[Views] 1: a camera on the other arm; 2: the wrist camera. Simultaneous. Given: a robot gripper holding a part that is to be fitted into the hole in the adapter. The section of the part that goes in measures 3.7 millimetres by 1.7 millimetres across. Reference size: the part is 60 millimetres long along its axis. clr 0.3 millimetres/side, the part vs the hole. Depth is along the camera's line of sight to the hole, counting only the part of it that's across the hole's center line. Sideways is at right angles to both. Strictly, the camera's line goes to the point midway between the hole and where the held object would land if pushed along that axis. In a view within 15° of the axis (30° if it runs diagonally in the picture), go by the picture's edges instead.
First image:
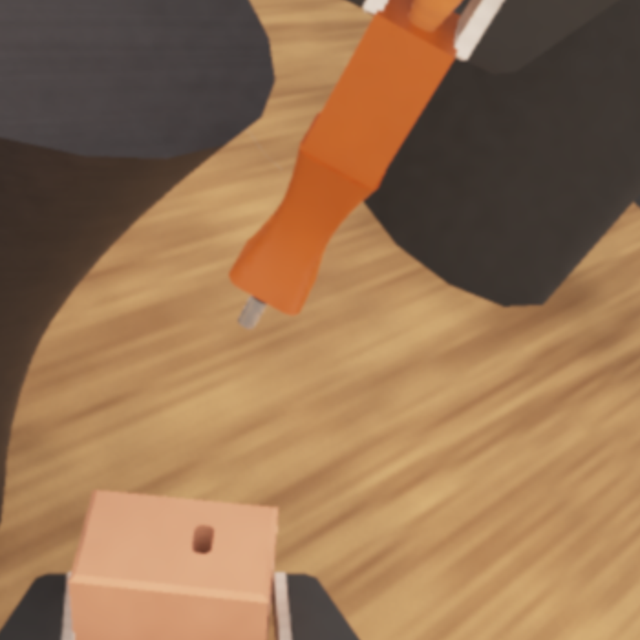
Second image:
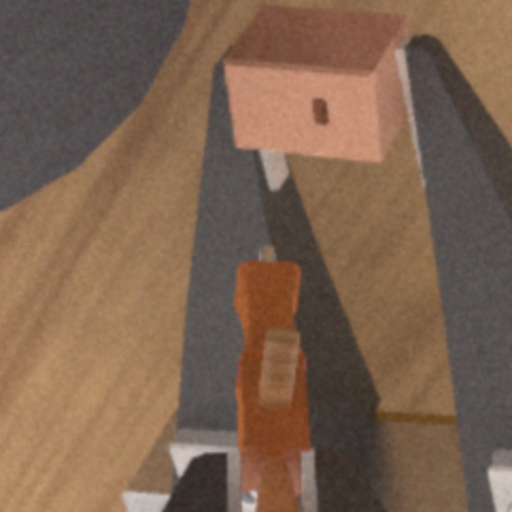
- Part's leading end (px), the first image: (249, 316)
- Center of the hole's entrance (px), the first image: (203, 539)
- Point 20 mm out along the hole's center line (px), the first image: (206, 399)
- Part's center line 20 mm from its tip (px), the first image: (346, 150)
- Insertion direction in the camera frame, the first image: [0.00, 0.76, 0.65]
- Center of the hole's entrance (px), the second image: (320, 111)
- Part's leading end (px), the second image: (266, 257)
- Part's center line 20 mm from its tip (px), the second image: (270, 378)
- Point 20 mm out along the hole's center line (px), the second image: (267, 195)
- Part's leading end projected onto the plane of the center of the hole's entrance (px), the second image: (348, 118)
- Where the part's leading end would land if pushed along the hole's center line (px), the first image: (238, 547)
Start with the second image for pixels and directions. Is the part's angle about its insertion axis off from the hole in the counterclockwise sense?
No.
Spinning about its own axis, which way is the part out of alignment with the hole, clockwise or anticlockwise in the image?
It's out clockwise.
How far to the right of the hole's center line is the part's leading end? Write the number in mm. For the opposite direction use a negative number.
3.7
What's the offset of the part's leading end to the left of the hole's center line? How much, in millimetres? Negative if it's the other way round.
-3.7
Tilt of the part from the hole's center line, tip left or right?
Left
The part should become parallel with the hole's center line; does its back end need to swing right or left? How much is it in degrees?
20° left
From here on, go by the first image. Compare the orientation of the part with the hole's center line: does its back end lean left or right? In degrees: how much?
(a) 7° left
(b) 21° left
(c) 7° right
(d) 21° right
d
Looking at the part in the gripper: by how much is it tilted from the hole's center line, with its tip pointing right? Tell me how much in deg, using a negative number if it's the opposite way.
-21
